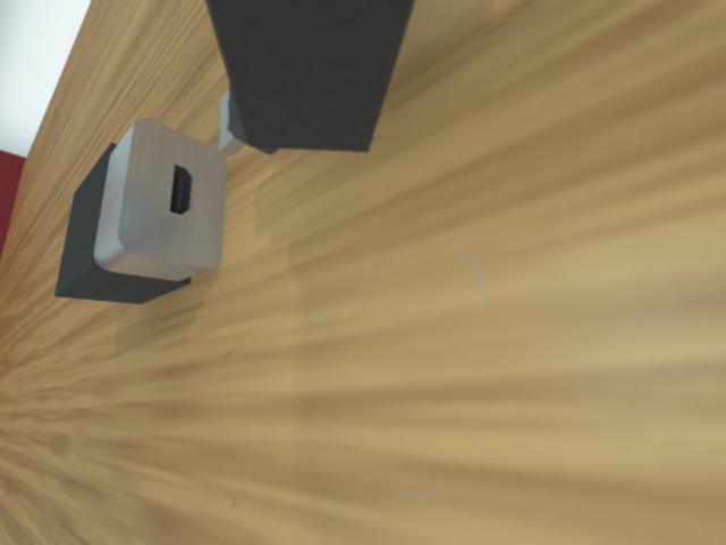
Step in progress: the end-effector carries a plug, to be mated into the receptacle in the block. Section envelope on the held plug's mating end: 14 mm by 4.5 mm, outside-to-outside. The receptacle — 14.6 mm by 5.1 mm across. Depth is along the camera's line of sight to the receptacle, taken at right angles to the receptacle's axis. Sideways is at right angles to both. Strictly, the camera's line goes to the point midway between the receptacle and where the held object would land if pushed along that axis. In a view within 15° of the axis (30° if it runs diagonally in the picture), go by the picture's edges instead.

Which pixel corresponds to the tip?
[229, 130]
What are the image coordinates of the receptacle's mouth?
[181, 190]
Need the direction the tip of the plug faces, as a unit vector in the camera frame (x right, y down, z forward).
[-0.75, 0.28, 0.60]
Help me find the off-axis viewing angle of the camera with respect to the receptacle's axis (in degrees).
34
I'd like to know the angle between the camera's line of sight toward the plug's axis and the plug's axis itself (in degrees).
47
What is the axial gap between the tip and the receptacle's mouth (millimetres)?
29.5
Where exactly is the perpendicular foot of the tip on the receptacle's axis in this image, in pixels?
[239, 144]
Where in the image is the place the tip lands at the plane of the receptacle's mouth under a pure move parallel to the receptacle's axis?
[172, 179]
